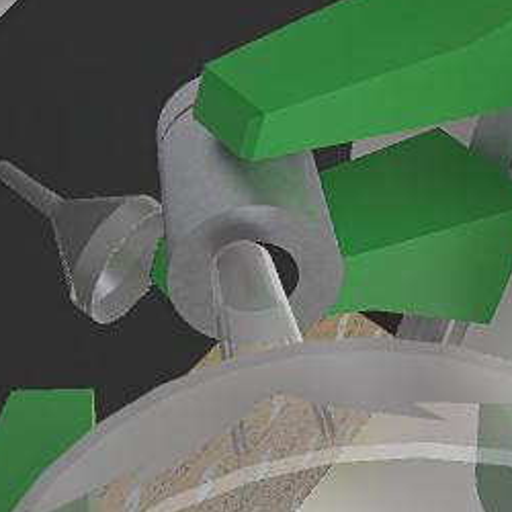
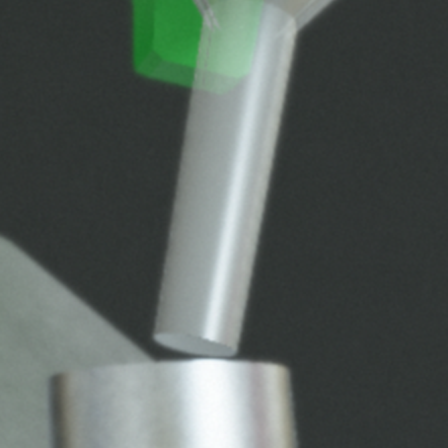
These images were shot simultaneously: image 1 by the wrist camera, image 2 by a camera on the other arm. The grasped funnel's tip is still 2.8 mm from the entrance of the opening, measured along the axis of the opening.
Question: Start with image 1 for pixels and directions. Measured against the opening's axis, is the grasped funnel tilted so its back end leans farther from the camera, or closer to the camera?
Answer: closer
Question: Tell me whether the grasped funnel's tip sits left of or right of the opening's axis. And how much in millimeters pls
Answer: 1.3 mm left
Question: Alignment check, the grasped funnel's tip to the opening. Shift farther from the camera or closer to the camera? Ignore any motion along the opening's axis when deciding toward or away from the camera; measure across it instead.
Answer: farther
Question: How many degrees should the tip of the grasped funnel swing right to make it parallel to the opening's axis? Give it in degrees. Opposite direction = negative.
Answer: 2
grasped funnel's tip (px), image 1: (241, 270)
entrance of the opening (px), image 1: (254, 277)
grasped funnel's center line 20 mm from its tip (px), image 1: (265, 364)
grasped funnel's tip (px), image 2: (194, 345)
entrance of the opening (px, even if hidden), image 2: (165, 376)
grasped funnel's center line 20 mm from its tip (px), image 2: (231, 129)
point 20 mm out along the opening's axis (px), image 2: (149, 142)
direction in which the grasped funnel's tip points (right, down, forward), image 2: [-0.23, 0.90, -0.37]
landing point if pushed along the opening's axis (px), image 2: (197, 379)
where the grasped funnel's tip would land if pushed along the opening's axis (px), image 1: (239, 253)
